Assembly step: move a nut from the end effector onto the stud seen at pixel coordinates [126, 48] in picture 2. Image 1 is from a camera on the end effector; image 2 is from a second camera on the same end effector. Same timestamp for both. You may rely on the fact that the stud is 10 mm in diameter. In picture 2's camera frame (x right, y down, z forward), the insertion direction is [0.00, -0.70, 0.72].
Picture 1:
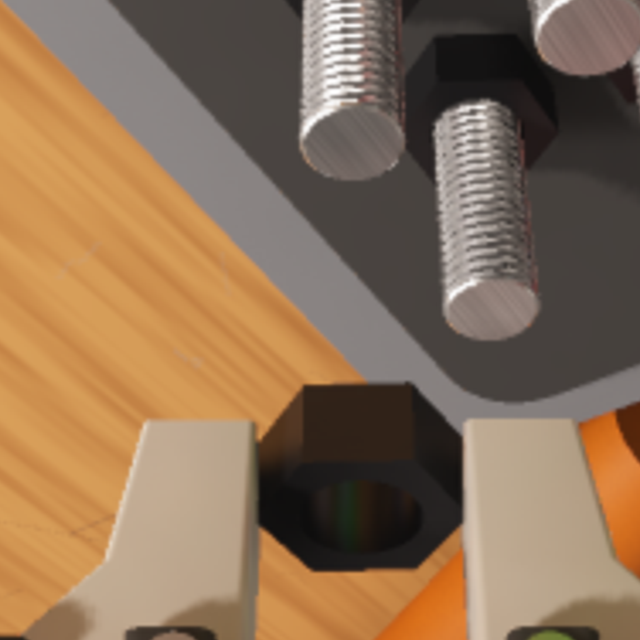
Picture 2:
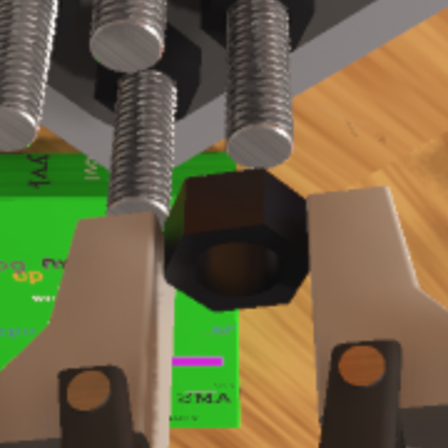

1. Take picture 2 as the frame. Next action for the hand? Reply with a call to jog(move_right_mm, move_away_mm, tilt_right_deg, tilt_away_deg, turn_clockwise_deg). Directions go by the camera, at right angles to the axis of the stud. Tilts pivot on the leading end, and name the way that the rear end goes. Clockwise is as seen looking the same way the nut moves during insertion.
jog(-14.9, -4.9, 0, 0, 0)
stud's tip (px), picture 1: x=491, y=311
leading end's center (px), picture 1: x=360, y=438
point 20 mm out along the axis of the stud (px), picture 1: x=504, y=470
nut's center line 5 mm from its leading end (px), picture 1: x=361, y=484
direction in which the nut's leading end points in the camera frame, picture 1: [0.00, -0.70, 0.72]
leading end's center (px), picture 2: x=237, y=212
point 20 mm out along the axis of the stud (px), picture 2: x=116, y=165
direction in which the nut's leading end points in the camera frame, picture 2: [0.00, -0.70, 0.72]
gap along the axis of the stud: 22.6 mm
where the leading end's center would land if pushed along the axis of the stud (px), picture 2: x=237, y=78
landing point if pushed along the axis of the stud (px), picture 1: x=360, y=256
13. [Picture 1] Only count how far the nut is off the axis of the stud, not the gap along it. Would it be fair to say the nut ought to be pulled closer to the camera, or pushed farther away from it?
pushed
